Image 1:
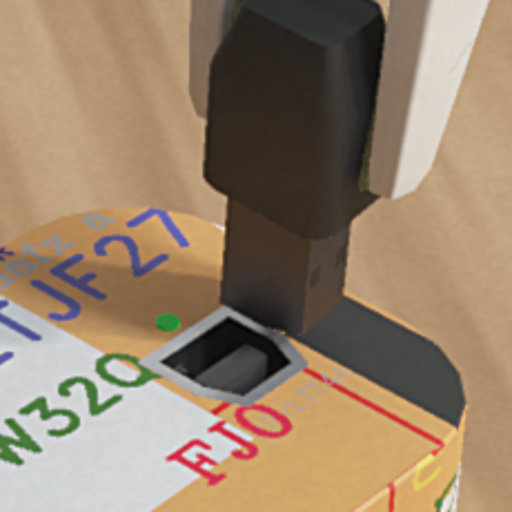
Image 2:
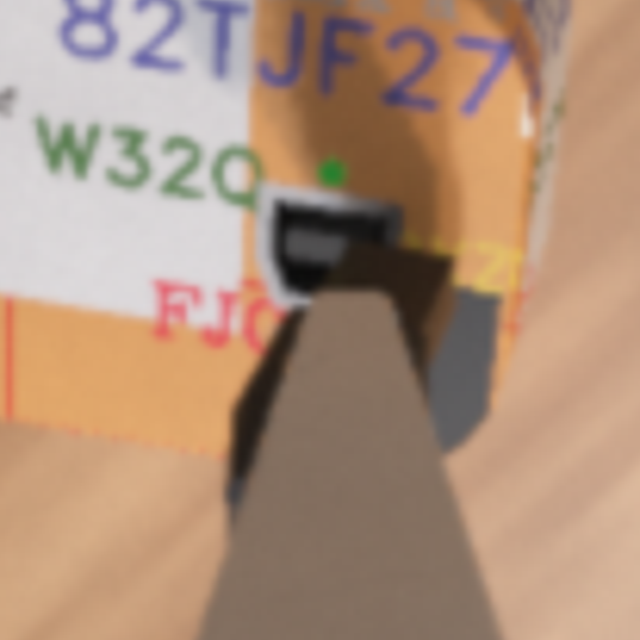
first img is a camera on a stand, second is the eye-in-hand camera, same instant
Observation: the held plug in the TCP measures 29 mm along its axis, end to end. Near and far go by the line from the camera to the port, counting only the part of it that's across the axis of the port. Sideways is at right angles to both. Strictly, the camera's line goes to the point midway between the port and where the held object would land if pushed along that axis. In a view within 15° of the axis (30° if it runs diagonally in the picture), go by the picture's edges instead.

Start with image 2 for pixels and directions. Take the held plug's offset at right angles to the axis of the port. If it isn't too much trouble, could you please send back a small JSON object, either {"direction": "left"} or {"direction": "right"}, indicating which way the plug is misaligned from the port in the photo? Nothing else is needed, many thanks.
{"direction": "right"}
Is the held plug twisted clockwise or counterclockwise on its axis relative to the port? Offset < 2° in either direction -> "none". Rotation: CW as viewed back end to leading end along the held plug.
Counterclockwise
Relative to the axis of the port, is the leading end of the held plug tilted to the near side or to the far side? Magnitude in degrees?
5° to the near side
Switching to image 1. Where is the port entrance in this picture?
x=230, y=359
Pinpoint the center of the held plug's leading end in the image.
x=285, y=300
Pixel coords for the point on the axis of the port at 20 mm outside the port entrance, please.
x=239, y=148
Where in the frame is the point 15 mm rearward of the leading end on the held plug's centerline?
x=299, y=154
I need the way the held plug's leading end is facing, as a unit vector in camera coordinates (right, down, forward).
[-0.08, 0.72, 0.69]
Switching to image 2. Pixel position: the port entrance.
x=327, y=254
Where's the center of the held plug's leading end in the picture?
x=403, y=288
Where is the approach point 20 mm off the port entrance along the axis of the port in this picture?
x=259, y=395
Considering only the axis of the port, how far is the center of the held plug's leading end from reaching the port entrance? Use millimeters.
3 mm
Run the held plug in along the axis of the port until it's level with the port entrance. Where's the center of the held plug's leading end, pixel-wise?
x=410, y=271
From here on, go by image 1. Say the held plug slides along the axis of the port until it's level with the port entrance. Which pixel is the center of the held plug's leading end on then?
x=284, y=326
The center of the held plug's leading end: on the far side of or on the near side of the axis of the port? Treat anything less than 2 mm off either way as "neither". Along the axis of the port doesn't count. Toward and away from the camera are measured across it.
Far side
